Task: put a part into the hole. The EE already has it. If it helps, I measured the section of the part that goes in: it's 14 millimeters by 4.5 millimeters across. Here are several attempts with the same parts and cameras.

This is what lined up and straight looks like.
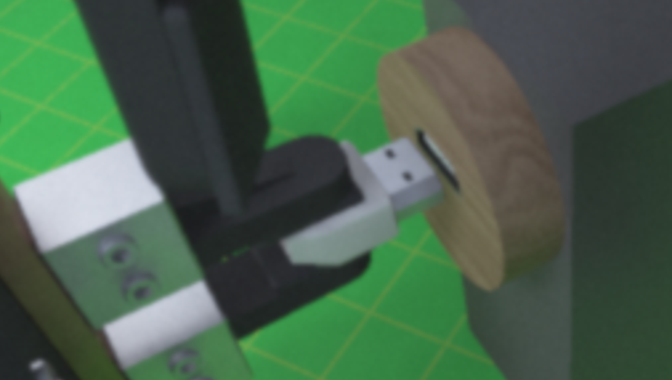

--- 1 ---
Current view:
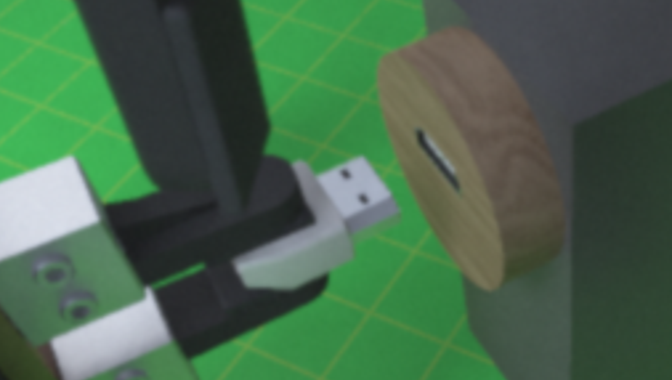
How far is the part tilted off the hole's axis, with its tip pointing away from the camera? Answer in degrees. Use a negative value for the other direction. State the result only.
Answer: 0
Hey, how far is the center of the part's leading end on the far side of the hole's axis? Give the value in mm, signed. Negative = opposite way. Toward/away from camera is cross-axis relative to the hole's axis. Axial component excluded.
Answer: 0
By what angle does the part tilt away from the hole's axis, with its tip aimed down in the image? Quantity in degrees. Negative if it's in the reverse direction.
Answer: 0
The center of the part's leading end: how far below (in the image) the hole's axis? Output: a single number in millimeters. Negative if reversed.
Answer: 0
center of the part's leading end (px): (380, 184)
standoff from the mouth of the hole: 11 mm

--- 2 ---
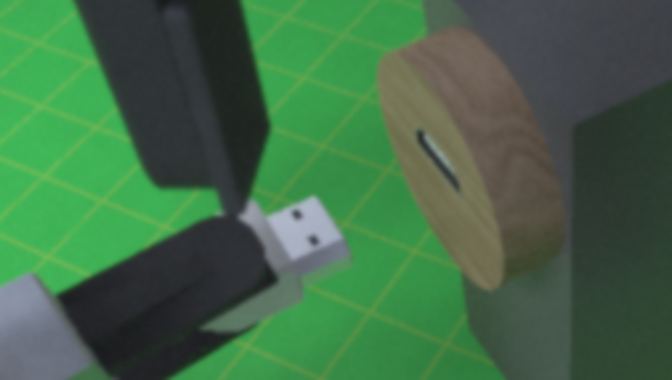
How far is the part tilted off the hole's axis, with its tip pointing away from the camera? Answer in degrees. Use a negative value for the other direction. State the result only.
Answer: 2
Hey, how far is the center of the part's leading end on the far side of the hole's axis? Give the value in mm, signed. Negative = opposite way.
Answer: -2
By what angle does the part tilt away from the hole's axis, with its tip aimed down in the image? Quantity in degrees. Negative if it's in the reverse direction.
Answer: 1
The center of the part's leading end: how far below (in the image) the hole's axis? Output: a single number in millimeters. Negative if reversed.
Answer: 3
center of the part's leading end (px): (332, 226)
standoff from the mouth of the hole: 21 mm

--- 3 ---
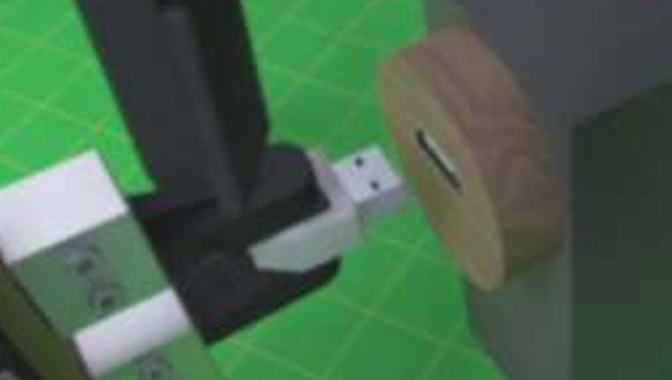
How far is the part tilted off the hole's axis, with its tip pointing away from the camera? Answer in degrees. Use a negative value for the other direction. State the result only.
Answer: -1
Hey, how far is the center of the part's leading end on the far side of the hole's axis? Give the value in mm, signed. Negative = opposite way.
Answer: 3
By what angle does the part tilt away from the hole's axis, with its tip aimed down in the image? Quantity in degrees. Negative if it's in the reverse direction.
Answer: 1
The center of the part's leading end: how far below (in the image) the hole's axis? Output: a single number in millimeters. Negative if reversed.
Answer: -1
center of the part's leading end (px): (392, 173)
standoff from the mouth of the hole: 7 mm

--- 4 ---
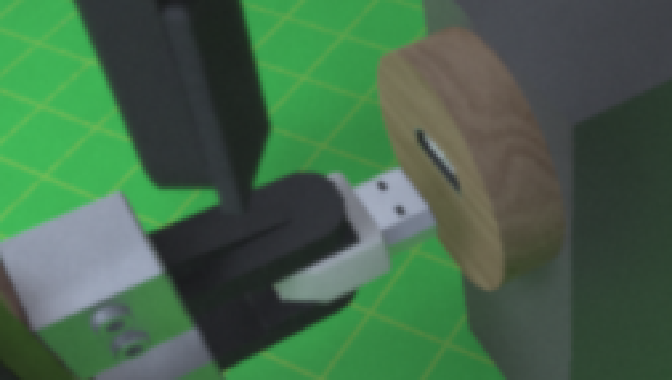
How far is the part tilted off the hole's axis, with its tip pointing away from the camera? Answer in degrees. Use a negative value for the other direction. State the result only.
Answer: 0
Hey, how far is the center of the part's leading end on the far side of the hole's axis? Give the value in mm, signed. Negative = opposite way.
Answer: -4
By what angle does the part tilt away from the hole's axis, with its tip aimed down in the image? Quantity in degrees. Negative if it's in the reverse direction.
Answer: 0
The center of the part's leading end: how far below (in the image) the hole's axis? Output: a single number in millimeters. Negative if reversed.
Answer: 4
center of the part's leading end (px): (416, 196)
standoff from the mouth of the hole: 7 mm

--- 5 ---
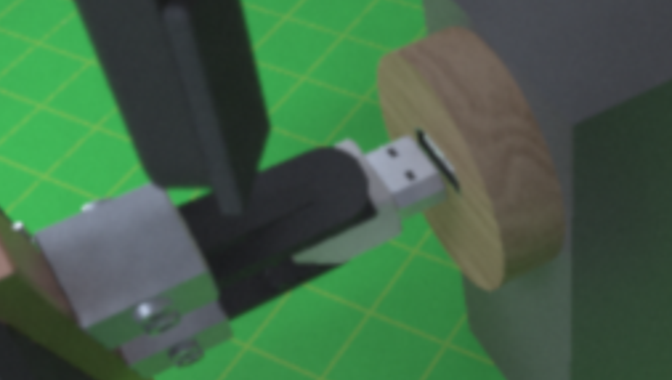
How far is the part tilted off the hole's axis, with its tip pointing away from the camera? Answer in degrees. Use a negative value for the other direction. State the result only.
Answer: 0
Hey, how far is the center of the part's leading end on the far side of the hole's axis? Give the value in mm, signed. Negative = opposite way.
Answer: 0
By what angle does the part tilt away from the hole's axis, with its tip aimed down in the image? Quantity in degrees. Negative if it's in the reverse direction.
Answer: 0
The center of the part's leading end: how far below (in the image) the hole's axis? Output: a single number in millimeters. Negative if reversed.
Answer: 0
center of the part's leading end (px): (426, 163)
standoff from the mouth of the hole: 2 mm

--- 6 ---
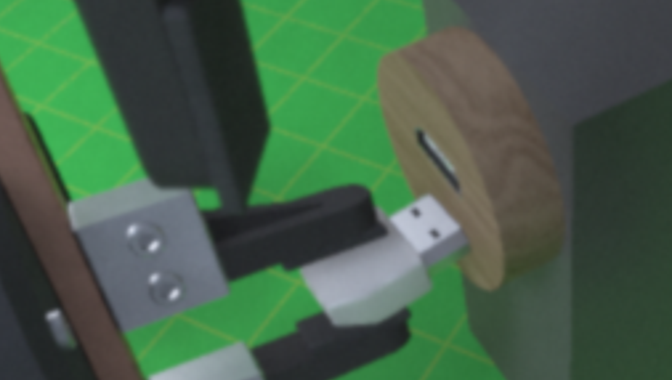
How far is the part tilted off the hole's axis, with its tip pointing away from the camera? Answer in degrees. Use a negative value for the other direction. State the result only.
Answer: -1
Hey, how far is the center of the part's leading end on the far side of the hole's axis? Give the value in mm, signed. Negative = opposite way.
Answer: 7
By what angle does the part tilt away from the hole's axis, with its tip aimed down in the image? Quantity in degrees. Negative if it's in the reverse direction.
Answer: -6
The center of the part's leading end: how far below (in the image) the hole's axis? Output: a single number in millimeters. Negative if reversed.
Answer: 10
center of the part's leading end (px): (448, 218)
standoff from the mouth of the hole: 1 mm

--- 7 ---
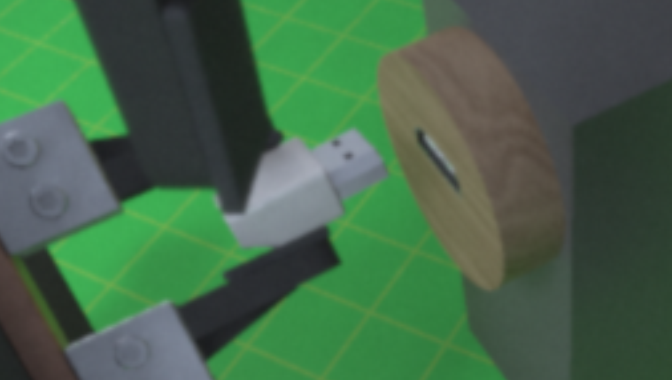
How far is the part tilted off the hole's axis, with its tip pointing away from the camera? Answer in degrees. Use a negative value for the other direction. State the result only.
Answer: -4
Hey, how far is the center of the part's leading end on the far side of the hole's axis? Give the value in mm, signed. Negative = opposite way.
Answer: 5
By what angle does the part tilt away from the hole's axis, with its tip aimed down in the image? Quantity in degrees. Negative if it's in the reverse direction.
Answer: -3
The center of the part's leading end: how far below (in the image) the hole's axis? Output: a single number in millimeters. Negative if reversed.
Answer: -6
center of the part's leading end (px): (370, 149)
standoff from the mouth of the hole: 8 mm
